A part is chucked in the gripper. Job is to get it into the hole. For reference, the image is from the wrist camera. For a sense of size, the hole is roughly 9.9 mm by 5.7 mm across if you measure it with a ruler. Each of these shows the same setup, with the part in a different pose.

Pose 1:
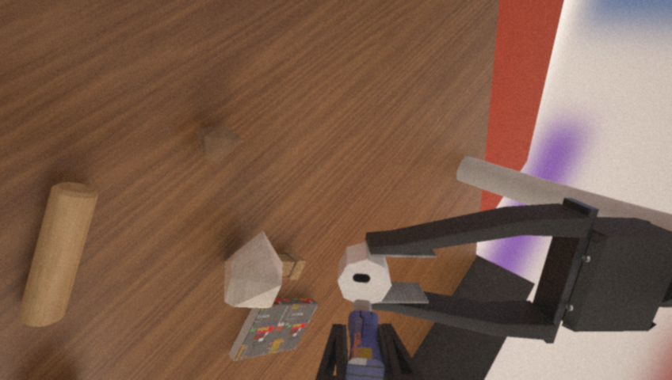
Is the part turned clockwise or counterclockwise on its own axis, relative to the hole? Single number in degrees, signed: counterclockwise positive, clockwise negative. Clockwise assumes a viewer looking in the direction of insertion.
0
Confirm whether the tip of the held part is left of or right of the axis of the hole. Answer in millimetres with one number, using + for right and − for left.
0.0
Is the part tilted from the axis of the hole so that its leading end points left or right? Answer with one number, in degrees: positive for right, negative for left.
0
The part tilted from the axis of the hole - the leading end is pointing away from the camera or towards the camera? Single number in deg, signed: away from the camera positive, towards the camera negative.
0
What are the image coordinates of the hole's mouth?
(361,278)
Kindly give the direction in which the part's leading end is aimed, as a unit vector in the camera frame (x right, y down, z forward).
[0.05, -0.30, 0.95]
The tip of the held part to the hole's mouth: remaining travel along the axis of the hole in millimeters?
21.9 mm

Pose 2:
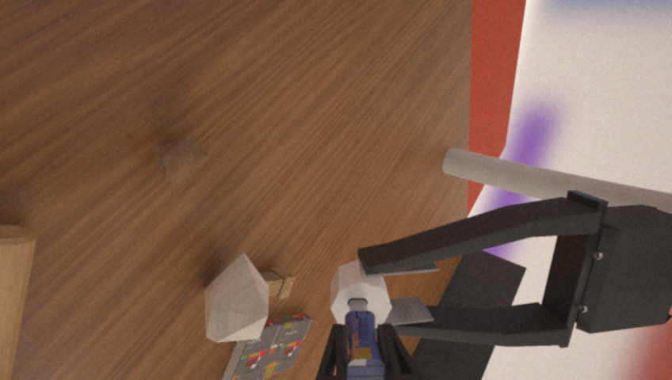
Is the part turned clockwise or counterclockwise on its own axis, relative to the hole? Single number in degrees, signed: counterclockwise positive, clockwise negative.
0
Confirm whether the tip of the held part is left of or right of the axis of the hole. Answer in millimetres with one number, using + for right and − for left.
0.0
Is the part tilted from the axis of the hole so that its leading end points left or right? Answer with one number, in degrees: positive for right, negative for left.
0
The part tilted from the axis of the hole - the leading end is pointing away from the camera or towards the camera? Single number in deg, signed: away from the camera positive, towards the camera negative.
0
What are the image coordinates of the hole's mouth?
(357,303)
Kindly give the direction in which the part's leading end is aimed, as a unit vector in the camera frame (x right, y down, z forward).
[-0.01, -0.30, 0.95]
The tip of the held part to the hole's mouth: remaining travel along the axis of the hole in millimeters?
0.1 mm

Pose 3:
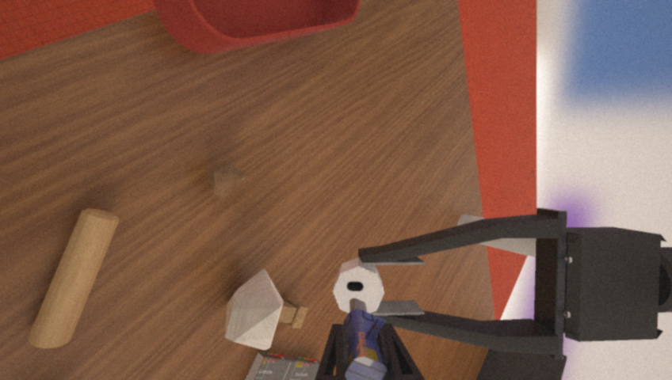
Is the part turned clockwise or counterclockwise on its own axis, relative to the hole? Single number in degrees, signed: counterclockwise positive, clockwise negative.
-27
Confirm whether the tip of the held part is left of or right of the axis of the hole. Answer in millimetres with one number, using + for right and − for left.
1.4
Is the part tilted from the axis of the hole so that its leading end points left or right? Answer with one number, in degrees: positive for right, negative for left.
-5
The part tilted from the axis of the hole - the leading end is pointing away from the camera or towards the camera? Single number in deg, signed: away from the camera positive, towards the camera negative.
-16
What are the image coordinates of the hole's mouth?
(355,286)
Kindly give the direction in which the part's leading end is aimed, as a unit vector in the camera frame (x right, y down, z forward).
[-0.01, -0.30, 0.95]
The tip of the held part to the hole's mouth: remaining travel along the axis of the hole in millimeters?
30.0 mm

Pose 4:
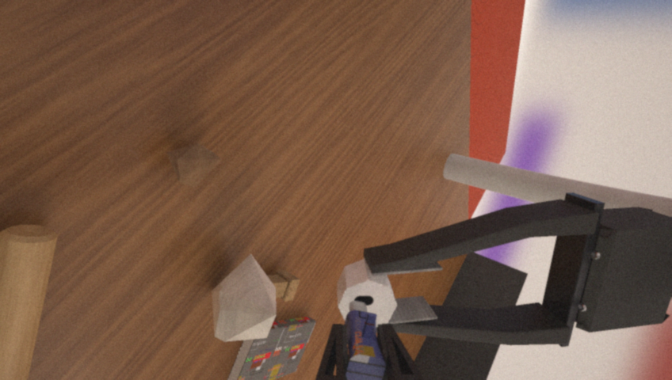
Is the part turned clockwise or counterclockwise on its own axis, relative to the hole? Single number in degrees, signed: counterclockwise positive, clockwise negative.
-12
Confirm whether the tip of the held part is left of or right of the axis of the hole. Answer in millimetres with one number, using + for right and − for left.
-3.4
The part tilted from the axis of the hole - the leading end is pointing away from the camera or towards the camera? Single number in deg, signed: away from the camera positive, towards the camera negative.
2
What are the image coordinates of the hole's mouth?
(363,300)
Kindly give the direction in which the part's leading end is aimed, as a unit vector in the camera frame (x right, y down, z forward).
[-0.01, -0.25, 0.97]
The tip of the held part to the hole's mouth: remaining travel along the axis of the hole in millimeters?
5.2 mm

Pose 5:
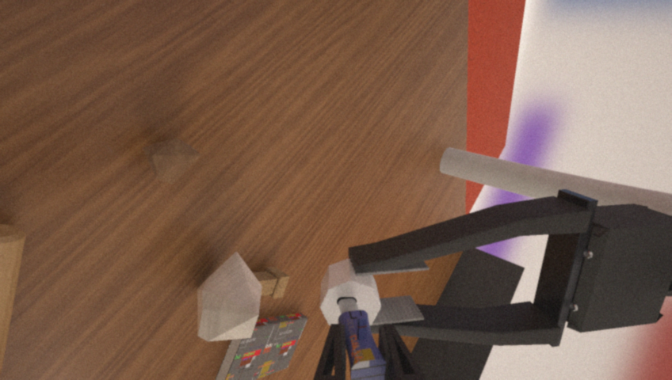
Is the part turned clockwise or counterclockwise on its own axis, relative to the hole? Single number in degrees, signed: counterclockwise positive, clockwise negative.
0
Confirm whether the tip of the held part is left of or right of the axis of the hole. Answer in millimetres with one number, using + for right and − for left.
0.0
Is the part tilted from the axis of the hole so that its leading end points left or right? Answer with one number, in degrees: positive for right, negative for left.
-9
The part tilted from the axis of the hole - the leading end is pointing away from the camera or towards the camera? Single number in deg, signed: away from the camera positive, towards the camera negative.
-3
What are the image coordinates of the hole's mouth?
(346,301)
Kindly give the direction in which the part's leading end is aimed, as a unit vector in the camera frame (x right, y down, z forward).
[-0.17, -0.33, 0.93]
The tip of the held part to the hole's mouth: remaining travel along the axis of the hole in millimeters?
0.8 mm

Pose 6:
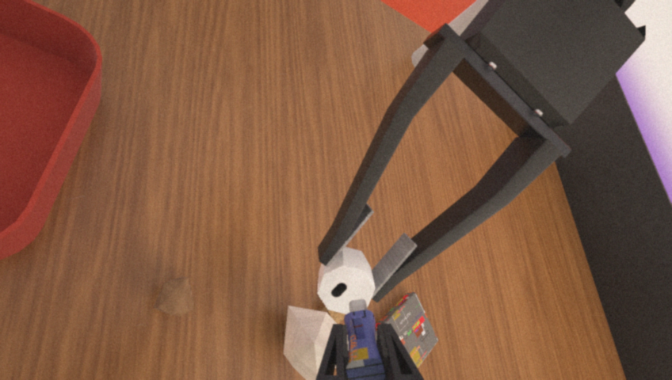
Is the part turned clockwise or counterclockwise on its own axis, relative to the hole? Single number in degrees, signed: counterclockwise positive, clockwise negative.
-40
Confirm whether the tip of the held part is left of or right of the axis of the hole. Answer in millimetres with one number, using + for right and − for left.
8.7
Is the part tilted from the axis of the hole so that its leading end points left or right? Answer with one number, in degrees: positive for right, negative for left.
0
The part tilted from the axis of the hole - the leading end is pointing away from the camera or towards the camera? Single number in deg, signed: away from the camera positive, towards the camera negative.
0
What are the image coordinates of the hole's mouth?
(339,290)
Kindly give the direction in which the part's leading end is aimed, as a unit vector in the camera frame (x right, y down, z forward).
[-0.01, -0.30, 0.95]
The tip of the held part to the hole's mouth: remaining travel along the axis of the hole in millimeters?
10.6 mm

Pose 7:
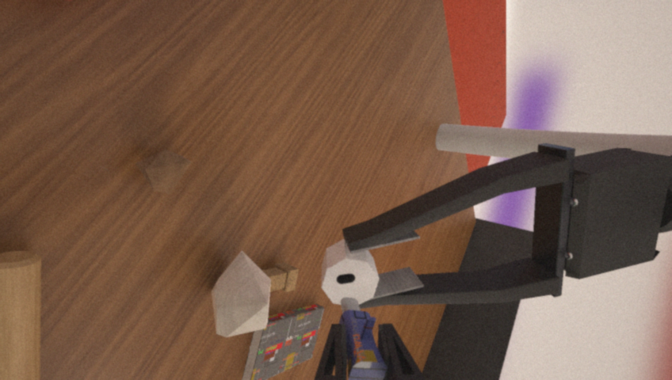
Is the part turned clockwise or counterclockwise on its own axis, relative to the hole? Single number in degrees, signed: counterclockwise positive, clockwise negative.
-22
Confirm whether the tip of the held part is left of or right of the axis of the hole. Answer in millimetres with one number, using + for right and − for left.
0.4
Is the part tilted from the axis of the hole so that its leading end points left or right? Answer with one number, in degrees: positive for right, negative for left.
-6
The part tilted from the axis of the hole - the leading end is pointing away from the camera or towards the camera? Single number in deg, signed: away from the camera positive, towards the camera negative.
-4
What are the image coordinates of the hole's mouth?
(345,278)
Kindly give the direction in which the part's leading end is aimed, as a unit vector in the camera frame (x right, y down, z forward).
[-0.14, -0.36, 0.92]
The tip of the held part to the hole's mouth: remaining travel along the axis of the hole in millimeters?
11.4 mm

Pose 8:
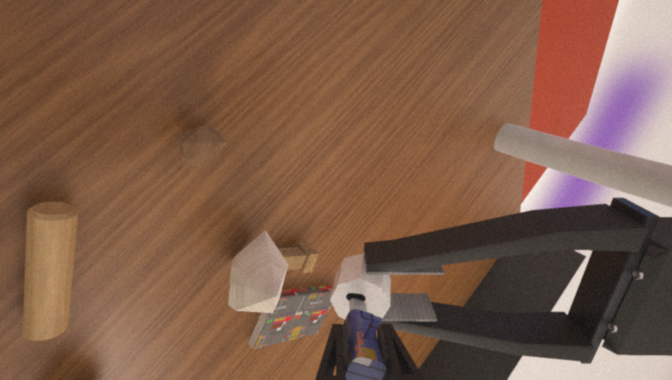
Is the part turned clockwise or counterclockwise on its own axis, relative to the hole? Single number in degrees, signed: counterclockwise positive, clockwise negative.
-20
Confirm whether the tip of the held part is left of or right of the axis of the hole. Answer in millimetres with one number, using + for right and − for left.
1.2
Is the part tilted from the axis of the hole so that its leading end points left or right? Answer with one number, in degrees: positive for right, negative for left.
-9
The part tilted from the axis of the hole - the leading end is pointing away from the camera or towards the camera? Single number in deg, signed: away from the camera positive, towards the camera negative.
7
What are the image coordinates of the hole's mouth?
(355,297)
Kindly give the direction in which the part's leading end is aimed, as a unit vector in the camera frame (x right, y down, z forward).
[-0.01, -0.30, 0.95]
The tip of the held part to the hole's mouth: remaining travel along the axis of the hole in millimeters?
2.7 mm
